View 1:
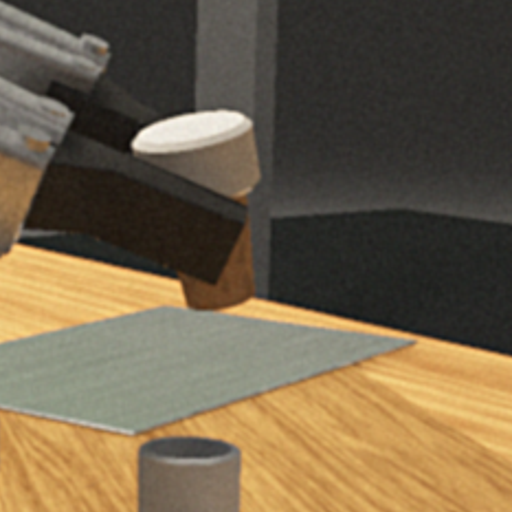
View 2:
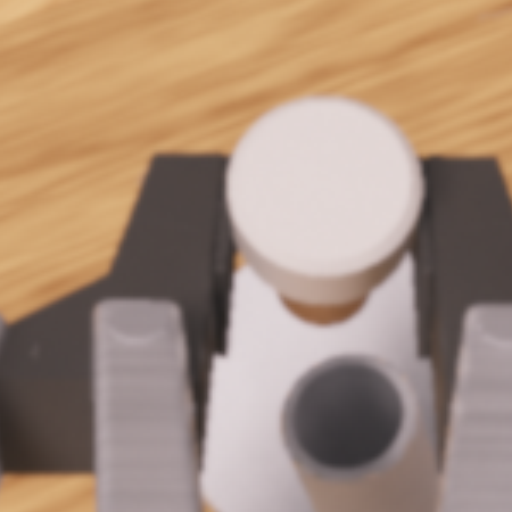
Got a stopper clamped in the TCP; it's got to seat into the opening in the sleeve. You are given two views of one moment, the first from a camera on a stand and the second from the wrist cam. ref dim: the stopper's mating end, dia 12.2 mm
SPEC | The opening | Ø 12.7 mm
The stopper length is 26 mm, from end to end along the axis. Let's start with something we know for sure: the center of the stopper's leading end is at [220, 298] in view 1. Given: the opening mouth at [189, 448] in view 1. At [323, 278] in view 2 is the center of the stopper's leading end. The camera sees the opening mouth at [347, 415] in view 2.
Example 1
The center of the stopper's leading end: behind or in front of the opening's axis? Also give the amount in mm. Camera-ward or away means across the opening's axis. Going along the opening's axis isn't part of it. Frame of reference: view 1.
In front, 1.7 mm
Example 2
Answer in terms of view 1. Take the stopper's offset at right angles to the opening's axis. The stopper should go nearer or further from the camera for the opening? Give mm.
Further, 1.7 mm.
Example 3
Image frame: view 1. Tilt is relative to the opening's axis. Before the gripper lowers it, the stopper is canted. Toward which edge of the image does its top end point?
Left
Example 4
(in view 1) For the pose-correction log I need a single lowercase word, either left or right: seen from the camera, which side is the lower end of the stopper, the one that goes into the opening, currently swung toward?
right
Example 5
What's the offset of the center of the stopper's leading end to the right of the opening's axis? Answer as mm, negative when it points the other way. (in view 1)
4.0
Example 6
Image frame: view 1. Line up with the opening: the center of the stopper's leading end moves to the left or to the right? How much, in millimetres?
Left, 4.0 mm
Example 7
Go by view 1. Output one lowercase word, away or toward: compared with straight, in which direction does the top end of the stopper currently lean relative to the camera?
toward
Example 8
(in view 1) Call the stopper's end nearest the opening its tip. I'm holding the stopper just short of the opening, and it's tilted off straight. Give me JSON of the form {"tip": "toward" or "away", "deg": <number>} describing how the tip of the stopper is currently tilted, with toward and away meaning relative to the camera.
{"tip": "away", "deg": 9.9}
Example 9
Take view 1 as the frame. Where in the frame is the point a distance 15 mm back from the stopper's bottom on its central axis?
[203, 201]
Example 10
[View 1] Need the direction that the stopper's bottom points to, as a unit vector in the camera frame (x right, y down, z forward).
[0.20, 0.92, 0.34]
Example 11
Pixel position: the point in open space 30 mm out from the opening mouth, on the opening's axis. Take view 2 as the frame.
[296, 282]
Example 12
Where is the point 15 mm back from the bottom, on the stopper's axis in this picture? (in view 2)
[324, 224]
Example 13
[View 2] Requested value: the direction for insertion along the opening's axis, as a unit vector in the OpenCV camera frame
[0.17, 0.62, 0.77]
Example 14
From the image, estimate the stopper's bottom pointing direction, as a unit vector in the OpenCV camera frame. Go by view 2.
[-0.01, 0.48, 0.88]
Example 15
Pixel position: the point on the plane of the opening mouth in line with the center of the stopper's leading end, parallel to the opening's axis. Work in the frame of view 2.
[360, 380]
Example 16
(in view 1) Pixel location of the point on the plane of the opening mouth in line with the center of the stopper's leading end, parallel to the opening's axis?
[216, 452]
